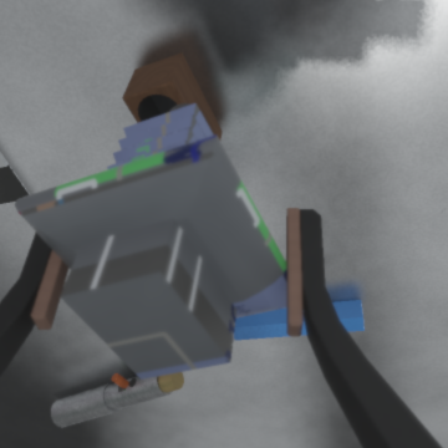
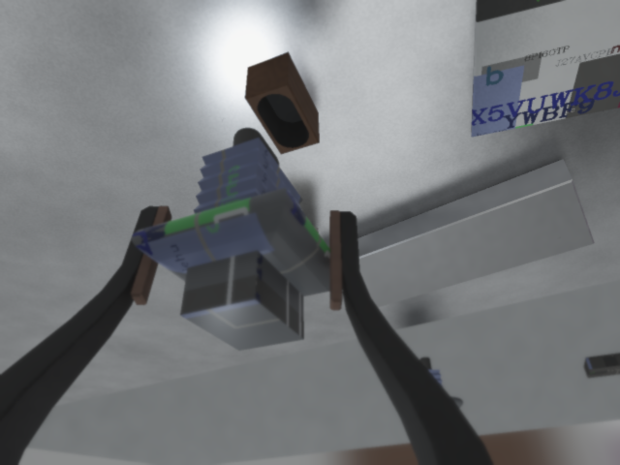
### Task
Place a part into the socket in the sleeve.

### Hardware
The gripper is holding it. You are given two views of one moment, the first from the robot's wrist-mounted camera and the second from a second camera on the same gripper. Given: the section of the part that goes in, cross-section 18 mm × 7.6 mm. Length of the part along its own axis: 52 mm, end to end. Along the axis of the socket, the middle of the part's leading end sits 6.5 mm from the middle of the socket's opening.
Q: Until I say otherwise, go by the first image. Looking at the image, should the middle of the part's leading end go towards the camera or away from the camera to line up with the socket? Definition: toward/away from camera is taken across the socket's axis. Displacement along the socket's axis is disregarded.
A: Away
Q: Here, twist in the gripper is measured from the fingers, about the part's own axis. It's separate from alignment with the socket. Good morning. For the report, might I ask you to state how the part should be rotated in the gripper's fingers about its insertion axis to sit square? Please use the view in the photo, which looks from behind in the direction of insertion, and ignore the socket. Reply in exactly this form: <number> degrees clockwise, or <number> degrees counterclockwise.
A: 24 degrees clockwise
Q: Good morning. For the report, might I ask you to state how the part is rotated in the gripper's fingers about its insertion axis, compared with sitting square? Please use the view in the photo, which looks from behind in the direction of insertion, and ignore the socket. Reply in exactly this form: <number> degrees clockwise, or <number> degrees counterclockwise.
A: 24 degrees counterclockwise
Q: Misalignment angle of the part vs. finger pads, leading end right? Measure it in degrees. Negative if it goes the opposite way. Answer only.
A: +2
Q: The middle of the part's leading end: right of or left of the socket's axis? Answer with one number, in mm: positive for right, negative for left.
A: +6.0
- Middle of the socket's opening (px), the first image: (170, 132)
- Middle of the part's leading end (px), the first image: (197, 136)
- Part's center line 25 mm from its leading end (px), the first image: (179, 212)
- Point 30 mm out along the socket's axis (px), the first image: (143, 220)
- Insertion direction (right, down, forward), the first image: [0.06, -0.70, 0.72]
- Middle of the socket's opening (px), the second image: (284, 122)
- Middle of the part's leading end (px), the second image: (257, 149)
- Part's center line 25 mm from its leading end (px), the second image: (252, 223)
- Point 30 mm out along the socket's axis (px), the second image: (282, 208)
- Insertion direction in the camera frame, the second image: [-0.02, -0.83, 0.56]
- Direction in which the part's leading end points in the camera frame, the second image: [-0.02, -0.83, 0.56]
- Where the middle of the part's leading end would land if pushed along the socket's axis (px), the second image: (258, 132)
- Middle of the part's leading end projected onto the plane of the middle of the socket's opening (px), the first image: (201, 120)
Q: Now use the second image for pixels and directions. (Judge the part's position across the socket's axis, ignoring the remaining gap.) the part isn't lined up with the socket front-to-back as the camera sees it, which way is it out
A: back, away from the camera
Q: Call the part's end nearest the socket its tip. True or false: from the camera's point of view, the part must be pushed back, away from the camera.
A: False
